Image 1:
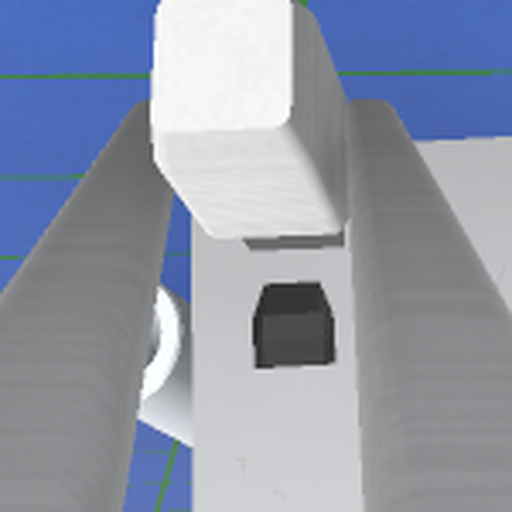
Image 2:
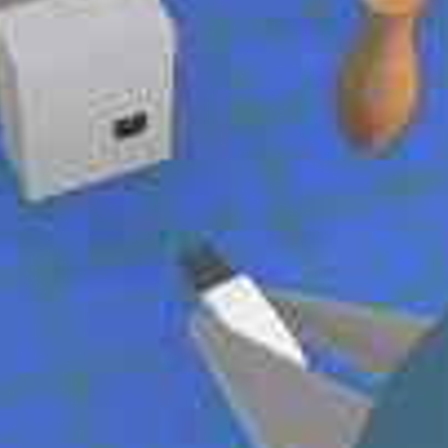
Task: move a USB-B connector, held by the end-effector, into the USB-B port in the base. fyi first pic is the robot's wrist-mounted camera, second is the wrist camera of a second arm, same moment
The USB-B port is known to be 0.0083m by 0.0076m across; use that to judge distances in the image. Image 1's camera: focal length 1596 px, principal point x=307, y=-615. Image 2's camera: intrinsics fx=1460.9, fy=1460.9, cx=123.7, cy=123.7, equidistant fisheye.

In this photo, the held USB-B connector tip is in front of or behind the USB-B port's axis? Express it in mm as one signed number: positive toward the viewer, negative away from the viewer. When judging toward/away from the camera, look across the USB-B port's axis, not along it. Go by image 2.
-0.1
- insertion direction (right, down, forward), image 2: [-0.37, -0.73, 0.58]
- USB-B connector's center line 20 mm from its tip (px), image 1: x=260, y=132
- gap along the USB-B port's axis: 37.8 mm
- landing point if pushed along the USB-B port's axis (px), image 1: x=299, y=320
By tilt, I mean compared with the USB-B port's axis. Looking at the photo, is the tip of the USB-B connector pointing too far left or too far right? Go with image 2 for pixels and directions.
It's pointing too far left.
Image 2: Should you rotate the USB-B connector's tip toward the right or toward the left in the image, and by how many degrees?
Toward the right, 8.4°
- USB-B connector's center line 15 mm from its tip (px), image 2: x=228, y=307
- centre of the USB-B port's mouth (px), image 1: x=293, y=323
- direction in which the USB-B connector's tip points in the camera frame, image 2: [-0.49, -0.66, 0.57]
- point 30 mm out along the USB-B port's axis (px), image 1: x=291, y=234
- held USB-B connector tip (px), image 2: x=191, y=257
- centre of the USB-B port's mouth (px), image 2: x=129, y=126
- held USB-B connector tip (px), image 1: x=298, y=202
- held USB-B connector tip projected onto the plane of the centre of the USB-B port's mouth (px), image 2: x=127, y=128
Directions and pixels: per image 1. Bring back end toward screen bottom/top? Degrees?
Toward screen top, 2.7°
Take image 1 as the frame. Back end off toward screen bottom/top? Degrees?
Toward screen bottom, 2.7°
